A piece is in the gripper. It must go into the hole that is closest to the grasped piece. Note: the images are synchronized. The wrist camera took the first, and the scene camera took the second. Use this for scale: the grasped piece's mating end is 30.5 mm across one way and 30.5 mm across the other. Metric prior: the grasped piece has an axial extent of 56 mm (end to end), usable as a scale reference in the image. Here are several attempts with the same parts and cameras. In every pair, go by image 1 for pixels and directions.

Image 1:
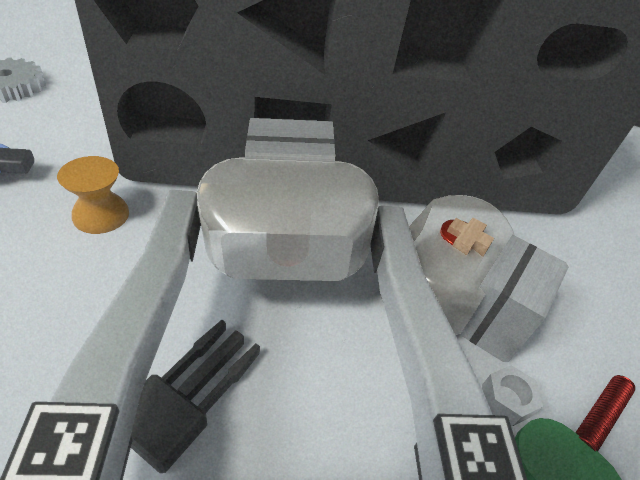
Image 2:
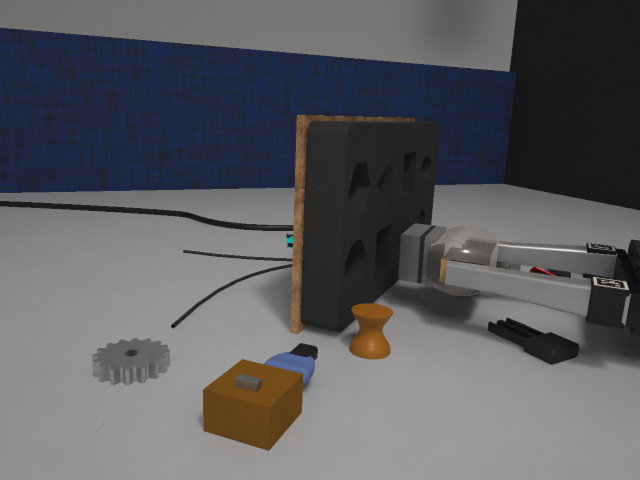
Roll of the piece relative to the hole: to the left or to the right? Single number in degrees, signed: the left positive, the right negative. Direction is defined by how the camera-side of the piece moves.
3
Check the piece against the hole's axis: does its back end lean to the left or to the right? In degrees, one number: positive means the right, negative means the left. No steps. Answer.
0
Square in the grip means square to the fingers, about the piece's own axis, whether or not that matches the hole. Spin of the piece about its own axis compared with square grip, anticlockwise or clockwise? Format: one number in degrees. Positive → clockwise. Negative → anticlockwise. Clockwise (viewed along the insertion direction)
-3
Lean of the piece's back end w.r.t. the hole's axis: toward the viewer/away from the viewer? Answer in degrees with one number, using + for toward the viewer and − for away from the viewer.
0
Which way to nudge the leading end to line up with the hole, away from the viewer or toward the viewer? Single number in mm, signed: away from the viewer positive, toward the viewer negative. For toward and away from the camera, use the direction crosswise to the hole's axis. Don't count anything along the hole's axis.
1.9
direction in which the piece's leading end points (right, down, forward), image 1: [-0.02, -0.73, 0.69]

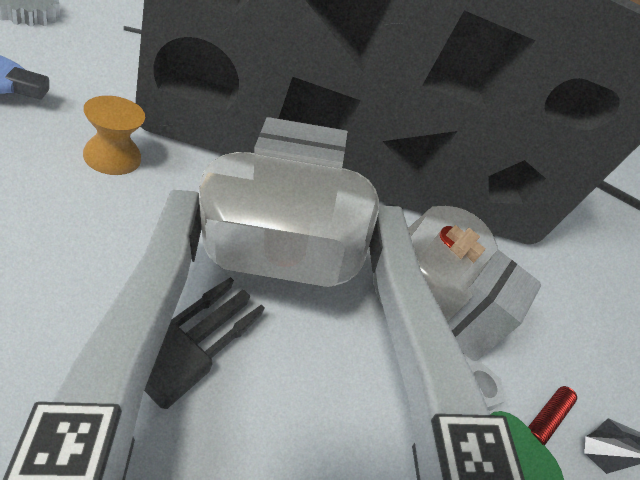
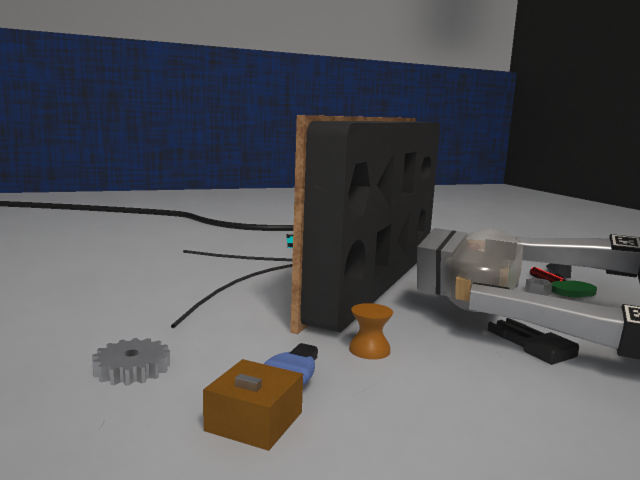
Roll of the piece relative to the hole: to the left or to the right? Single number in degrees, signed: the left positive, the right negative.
13
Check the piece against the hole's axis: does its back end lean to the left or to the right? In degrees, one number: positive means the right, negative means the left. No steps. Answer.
-6
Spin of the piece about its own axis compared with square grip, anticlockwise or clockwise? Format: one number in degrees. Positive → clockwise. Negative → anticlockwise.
0
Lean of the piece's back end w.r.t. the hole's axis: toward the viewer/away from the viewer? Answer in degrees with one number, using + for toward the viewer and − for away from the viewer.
2
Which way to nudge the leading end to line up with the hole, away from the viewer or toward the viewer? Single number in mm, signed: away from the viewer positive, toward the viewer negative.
0.9
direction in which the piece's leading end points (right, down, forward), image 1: [0.12, -0.68, 0.72]

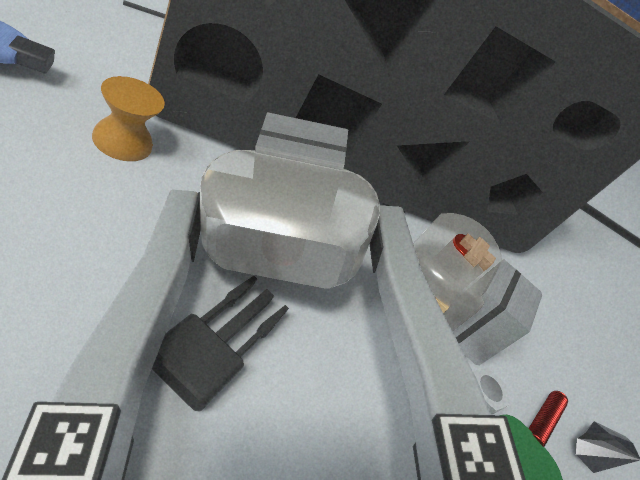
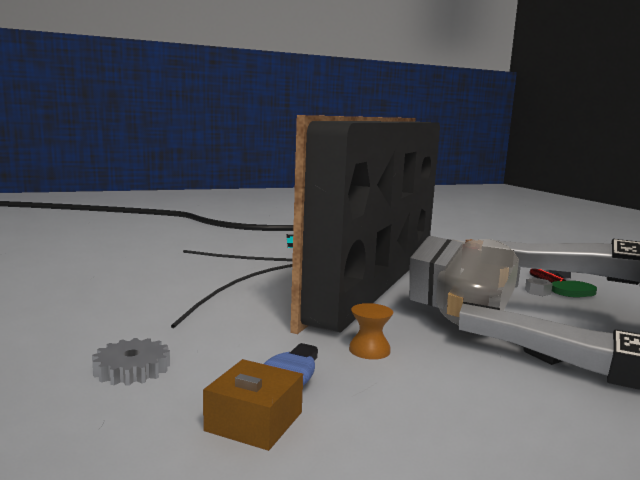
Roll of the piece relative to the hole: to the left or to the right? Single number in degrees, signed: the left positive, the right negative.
17
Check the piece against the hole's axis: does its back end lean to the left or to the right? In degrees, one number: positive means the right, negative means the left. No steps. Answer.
-7
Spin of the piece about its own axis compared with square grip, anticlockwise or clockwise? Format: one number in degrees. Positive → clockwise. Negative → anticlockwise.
3
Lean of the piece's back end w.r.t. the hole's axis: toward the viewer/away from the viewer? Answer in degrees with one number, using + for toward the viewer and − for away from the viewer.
0
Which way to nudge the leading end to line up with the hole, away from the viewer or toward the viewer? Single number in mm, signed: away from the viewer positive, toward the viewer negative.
2.9
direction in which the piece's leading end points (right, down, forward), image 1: [0.11, -0.72, 0.68]

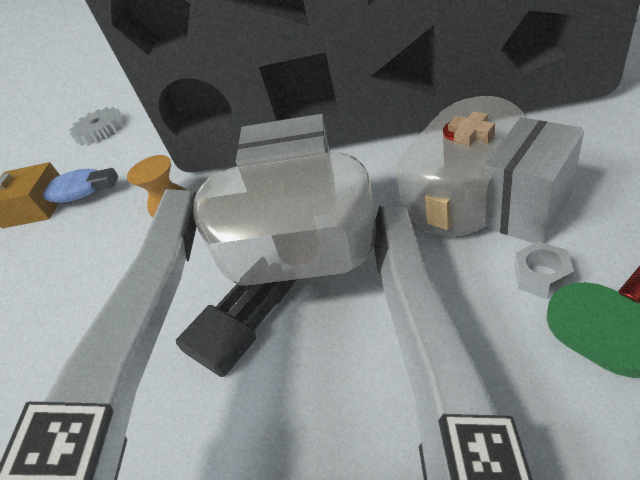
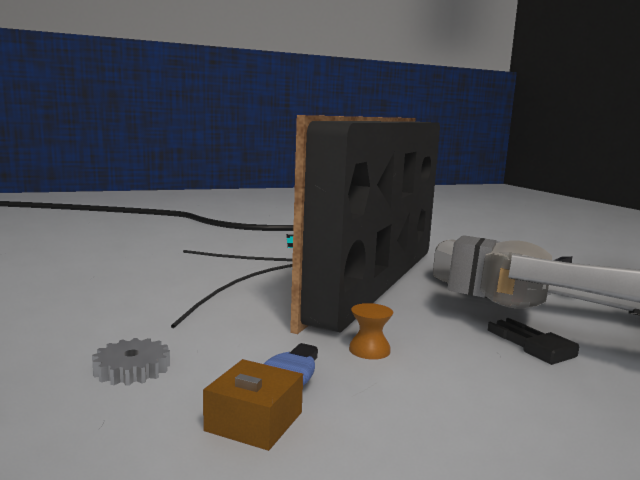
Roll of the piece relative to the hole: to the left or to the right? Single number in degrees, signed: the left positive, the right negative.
-3
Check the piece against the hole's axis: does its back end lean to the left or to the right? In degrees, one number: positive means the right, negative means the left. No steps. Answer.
2
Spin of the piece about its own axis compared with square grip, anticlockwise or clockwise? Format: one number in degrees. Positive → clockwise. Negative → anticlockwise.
-17
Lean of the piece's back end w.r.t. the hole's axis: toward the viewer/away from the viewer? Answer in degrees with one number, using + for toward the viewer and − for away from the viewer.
-1
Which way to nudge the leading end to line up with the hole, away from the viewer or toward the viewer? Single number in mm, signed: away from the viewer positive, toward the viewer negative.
-0.8
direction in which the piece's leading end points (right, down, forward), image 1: [-0.02, -0.73, 0.69]

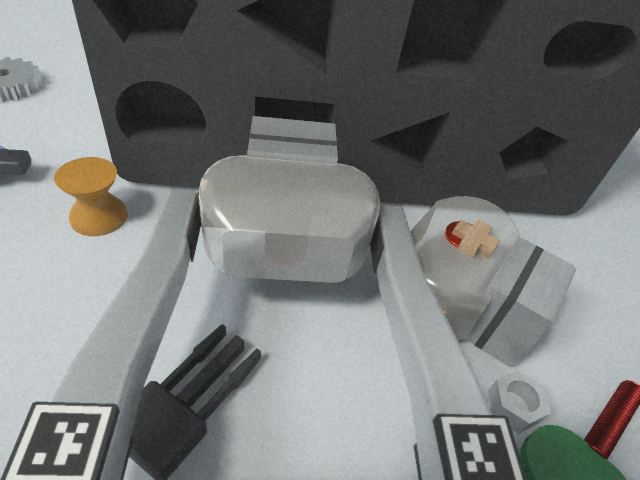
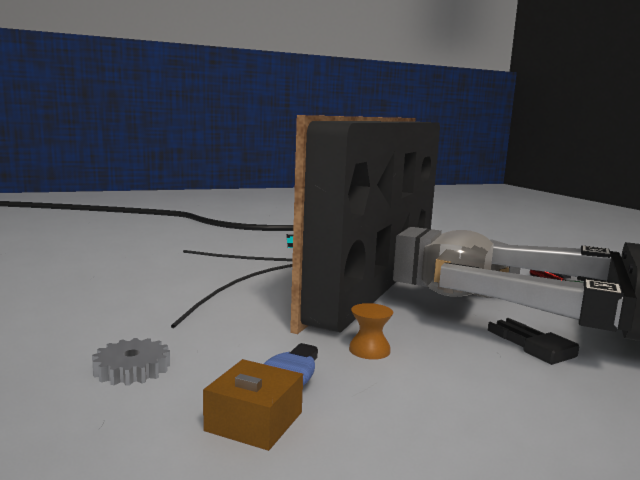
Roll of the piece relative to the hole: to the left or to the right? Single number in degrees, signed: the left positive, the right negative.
0
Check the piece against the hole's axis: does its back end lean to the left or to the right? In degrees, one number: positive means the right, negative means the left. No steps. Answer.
0
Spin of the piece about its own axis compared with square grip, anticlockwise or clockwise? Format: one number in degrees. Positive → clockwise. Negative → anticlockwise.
0
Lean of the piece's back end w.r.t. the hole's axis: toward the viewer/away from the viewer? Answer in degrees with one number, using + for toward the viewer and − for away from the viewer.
0
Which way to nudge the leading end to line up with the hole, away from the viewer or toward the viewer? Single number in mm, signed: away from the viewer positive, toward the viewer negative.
0.0
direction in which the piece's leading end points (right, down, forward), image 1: [-0.02, -0.73, 0.69]

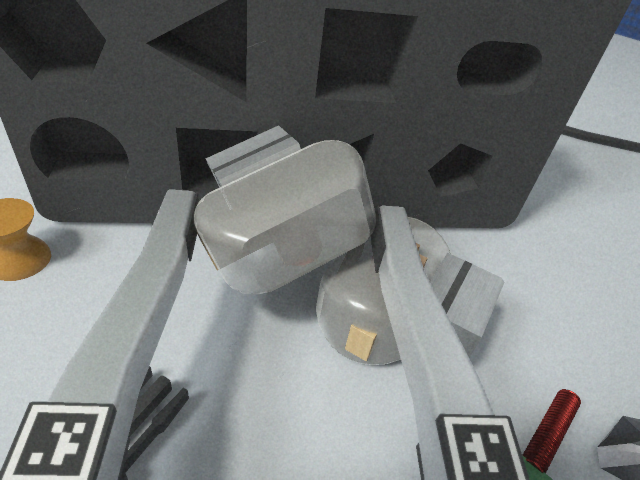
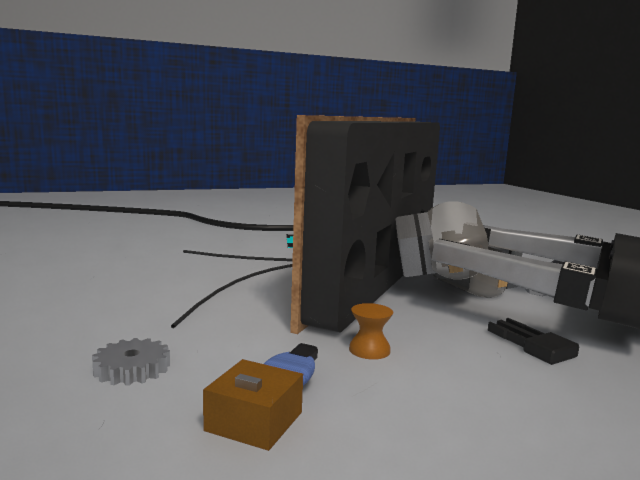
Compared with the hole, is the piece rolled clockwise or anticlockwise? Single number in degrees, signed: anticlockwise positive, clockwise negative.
20
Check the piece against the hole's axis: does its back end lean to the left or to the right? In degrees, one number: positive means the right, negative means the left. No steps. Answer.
16
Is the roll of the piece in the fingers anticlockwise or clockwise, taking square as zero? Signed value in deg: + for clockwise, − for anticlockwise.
-23
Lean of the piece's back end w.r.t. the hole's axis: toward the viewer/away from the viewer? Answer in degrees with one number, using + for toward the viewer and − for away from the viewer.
14
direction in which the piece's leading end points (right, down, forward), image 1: [-0.41, -0.48, 0.77]
